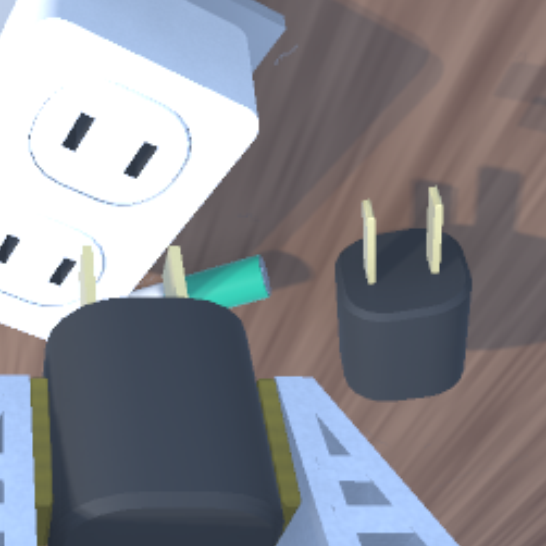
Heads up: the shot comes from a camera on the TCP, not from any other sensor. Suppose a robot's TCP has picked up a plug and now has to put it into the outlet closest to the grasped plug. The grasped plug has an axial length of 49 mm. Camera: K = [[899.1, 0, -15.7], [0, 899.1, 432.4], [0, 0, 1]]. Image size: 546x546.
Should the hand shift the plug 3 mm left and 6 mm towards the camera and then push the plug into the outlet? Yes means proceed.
No. That move goes the wrong way. Swing the plug's rear end 5° left and 4° towards the camera, pivoting on its leading end. Roll it 23° clockwise, as seen from its rear end. Move the plug 3 mm left and 6 mm away from the camera. Then push it straight in.
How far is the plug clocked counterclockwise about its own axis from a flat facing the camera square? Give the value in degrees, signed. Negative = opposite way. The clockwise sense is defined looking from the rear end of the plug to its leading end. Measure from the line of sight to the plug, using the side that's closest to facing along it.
-12
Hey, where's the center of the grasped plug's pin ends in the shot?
(127, 258)
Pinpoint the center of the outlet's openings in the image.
(109, 146)
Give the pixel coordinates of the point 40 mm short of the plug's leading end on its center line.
(154, 491)
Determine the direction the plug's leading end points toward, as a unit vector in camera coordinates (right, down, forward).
[0.01, -0.83, 0.56]
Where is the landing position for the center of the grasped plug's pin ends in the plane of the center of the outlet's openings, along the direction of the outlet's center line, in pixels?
(128, 117)
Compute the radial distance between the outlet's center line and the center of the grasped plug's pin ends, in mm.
7 mm
